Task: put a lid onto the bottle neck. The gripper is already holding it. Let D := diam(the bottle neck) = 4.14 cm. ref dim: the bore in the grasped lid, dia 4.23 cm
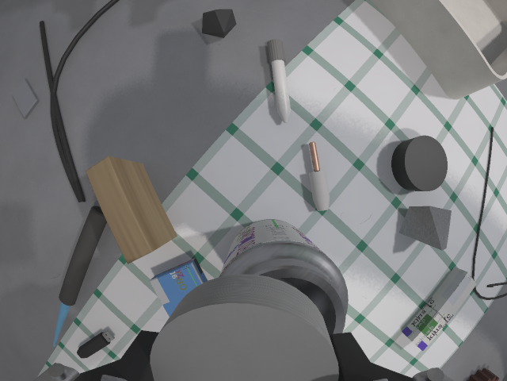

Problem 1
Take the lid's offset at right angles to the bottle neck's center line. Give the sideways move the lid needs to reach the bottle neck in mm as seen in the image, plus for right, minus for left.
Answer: +12.0 mm

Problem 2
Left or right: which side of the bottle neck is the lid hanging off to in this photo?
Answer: left

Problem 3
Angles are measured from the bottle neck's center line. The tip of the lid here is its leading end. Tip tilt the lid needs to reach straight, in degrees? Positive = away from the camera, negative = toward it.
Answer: +4°

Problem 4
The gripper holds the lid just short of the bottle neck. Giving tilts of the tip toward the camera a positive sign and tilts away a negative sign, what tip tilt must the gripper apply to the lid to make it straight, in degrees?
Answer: -4°

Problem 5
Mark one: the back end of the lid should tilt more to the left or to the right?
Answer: right

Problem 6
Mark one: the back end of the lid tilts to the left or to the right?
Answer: left

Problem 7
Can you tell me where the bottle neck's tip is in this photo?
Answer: (285,325)

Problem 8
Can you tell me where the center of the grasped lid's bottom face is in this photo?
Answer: (247,345)

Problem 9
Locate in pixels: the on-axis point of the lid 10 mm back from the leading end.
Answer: (244,367)

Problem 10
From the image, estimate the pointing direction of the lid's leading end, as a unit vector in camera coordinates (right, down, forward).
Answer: [0.06, -0.09, 0.99]

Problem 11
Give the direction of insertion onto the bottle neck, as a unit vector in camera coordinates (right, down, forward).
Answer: [0.00, -0.01, 1.00]

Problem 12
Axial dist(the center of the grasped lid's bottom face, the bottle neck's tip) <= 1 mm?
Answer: No

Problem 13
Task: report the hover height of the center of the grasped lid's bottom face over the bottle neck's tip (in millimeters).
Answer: 11.8

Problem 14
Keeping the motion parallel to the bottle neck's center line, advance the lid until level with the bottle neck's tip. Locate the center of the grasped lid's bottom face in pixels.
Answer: (248,326)
